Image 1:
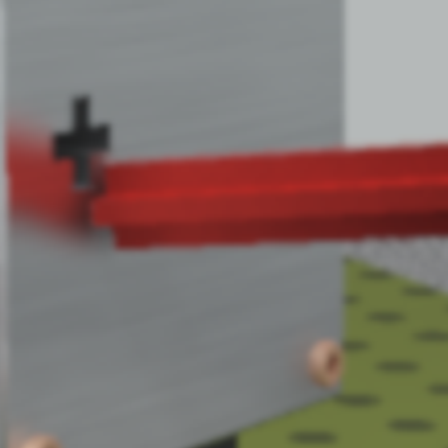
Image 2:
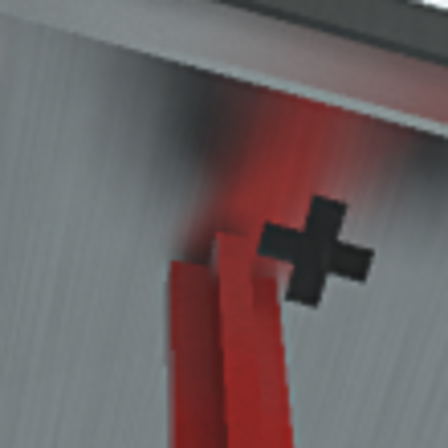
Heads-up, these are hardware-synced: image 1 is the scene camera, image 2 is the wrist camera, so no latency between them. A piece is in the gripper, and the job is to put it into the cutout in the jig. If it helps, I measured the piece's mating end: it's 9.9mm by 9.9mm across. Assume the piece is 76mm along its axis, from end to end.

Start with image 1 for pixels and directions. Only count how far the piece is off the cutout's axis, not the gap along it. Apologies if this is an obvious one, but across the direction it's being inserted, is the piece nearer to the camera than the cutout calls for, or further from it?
further

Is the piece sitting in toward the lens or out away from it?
out

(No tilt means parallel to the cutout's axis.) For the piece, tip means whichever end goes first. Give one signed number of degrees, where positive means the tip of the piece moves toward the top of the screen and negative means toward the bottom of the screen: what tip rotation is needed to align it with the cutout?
9

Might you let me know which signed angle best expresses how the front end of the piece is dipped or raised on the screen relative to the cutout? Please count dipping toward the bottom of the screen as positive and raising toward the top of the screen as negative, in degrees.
+9°

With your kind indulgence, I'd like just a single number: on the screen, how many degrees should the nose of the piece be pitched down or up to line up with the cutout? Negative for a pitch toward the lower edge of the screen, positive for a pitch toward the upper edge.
+9°

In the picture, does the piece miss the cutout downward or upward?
It misses downward in the picture.

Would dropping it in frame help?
No

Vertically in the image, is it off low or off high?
Low

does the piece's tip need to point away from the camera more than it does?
yes

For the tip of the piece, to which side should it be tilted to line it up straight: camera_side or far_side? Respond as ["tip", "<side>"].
["tip", "far_side"]
